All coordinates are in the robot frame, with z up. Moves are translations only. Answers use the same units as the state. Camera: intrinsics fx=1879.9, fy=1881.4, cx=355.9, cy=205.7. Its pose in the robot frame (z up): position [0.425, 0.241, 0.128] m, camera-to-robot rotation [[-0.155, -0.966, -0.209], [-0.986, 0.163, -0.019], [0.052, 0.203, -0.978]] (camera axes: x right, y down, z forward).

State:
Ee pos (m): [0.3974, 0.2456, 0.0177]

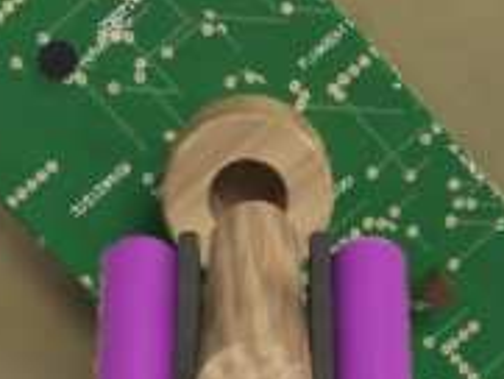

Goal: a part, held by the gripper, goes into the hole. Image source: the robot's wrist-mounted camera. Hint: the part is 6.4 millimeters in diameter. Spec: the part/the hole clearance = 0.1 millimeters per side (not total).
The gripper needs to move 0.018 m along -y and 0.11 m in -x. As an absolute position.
[0.2874, 0.2276, 0.0177]
